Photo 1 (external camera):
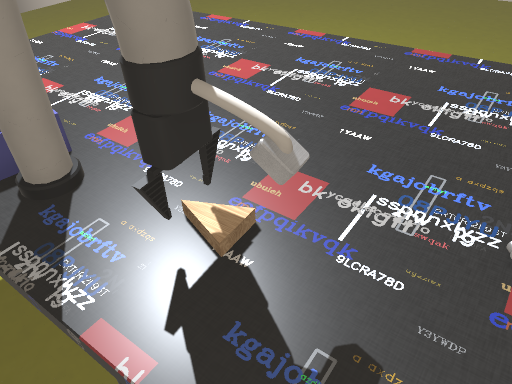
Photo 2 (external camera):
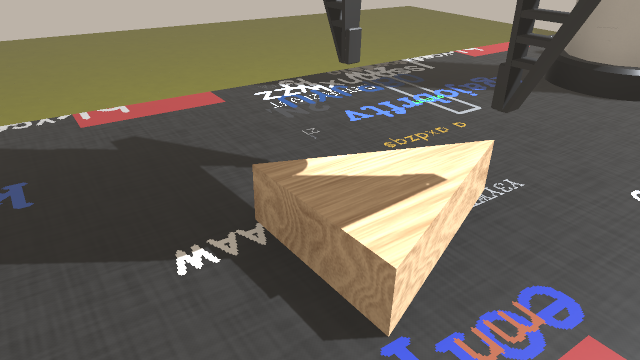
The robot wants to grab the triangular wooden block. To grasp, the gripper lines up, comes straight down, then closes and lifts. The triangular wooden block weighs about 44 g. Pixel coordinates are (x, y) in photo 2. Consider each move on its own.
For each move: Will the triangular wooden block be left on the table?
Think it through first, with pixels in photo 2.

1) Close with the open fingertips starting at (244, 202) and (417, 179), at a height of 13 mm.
Way in: a finger hits the triangular wooden block at (420, 152).
Answer: Yes.

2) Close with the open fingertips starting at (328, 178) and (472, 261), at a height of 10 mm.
Way in: clear.
The fingers overlap it by 13 mm from their tips.
Width at the pads: 47 mm
Once gripped, the pads press on it about 20° from head-on.
Weight: about 44 g
Center of mass: (382, 209), 2 mm horizontally from the middle of where it's gripped
The pads can hold that.
Answer: No.

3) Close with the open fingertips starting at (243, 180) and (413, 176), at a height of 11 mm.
Way in: a finger hits the triangular wooden block at (416, 147).
Answer: Yes.
